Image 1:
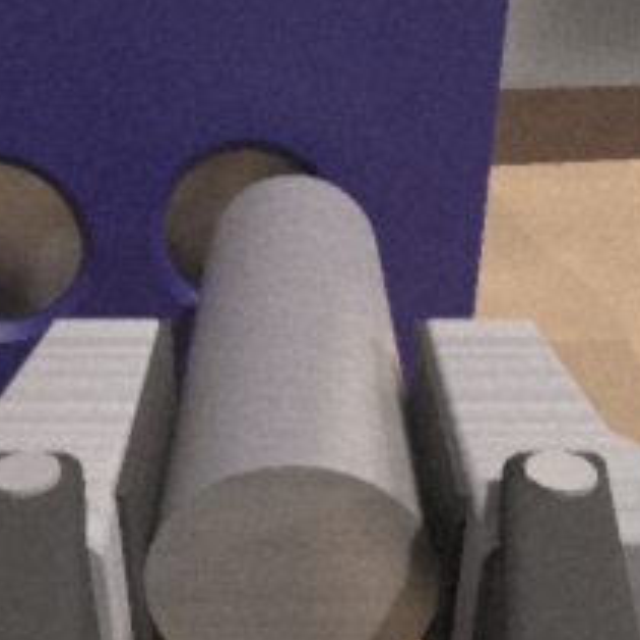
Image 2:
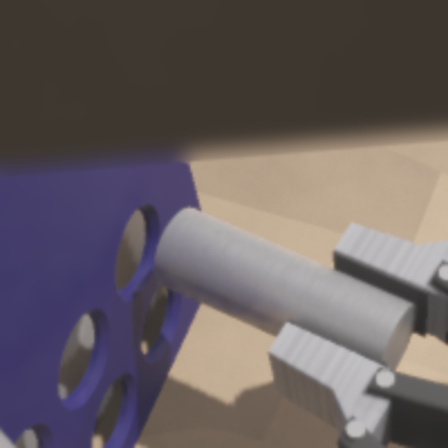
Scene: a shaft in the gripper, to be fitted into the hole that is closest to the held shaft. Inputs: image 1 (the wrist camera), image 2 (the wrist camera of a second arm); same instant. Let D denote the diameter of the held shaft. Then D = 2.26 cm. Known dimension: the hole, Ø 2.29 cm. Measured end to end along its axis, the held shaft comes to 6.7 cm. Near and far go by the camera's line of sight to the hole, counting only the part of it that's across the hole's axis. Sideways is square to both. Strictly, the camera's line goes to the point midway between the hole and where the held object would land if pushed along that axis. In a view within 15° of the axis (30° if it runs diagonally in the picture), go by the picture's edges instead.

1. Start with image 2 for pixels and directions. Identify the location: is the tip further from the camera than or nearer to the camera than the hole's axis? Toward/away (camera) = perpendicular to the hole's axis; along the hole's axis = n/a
Further

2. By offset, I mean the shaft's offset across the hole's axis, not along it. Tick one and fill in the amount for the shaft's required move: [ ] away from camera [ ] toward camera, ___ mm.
Toward camera, 2.8 mm

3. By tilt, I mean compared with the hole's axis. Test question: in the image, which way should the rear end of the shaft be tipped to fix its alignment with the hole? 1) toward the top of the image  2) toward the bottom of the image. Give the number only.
1

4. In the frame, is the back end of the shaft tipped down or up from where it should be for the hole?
down

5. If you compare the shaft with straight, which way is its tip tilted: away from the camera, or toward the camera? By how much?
Away from the camera, 5 degrees

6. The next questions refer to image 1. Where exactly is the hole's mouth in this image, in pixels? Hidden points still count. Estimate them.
(245, 236)

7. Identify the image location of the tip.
(292, 259)

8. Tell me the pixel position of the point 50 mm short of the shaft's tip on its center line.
(292, 466)

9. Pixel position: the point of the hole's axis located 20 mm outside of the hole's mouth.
(266, 293)

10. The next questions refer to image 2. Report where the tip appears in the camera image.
(177, 247)

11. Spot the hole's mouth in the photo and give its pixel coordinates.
(138, 253)

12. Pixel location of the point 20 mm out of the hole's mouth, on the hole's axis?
(207, 272)

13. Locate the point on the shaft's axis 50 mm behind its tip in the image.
(340, 319)

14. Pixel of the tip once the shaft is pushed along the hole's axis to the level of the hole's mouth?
(146, 238)

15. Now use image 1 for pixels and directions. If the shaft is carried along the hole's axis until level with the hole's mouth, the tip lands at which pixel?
(281, 235)
